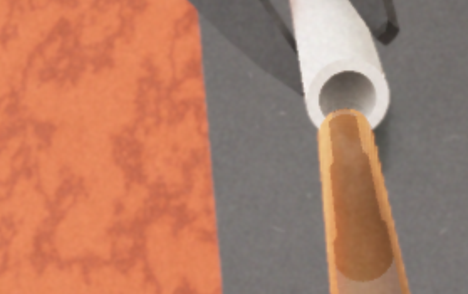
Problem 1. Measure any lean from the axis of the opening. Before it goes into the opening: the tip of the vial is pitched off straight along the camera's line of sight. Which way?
Away from the lens
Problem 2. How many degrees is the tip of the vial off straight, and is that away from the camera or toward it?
6°, away from the camera
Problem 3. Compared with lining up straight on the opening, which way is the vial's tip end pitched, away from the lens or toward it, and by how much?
Away from the lens, 6°
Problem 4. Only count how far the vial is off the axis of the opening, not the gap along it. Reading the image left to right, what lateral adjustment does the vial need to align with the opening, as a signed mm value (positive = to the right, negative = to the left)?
+2 mm
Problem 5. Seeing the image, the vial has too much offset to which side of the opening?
The left
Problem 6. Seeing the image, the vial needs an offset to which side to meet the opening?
The right
